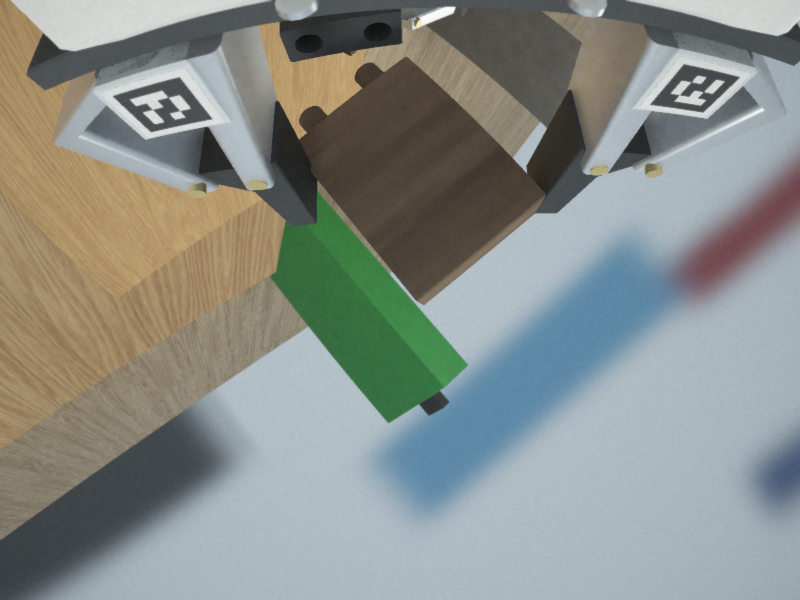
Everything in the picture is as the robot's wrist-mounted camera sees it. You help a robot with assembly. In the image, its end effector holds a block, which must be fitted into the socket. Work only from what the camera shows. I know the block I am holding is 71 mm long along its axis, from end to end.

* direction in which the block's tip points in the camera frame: [-0.62, -0.77, 0.15]
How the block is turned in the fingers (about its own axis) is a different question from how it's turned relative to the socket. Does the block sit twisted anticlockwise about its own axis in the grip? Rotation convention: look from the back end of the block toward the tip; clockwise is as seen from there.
yes
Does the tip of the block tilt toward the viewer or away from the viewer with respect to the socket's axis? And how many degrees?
away, 4 degrees
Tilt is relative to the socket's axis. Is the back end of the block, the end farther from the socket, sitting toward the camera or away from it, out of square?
Toward the camera
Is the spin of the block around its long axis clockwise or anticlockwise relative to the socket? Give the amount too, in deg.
anticlockwise, 8 degrees
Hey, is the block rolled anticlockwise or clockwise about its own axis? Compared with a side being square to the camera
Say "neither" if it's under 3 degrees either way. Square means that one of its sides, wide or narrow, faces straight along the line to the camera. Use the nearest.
clockwise
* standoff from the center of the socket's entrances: 18.2 mm
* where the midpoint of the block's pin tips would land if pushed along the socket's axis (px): (332, 53)
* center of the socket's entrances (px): (343, 37)
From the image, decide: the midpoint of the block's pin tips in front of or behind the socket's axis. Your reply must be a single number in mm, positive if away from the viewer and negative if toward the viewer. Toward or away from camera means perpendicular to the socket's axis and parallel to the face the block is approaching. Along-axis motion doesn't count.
+7.7
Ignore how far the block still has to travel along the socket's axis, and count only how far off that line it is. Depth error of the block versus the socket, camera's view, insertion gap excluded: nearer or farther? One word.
farther
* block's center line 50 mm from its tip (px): (434, 197)
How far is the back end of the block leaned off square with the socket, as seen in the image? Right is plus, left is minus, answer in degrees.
30°
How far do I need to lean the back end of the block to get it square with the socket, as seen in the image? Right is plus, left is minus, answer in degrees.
-30°
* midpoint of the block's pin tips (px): (336, 92)
